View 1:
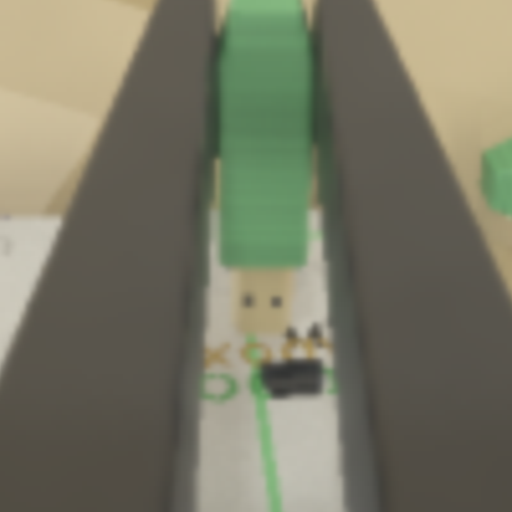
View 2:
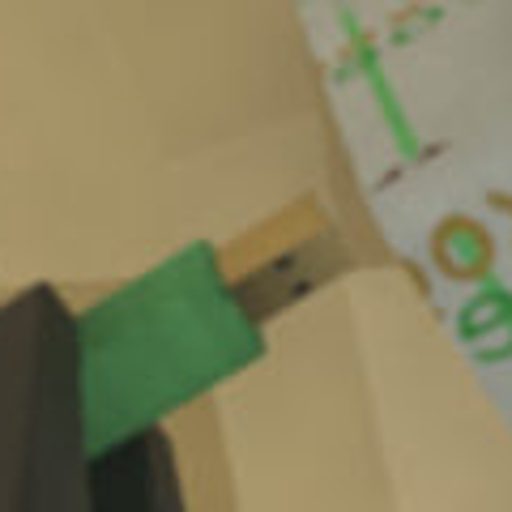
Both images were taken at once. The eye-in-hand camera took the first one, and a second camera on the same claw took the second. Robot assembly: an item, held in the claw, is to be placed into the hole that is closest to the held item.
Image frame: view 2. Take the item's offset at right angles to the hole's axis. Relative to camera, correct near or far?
Near
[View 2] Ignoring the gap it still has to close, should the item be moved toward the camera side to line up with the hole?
Yes
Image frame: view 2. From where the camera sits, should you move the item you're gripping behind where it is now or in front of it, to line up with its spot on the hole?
In front
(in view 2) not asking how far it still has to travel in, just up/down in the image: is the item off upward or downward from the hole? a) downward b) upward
a
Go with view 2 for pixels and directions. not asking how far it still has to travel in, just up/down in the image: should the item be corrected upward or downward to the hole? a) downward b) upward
b
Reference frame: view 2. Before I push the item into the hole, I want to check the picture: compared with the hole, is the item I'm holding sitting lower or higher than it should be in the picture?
lower
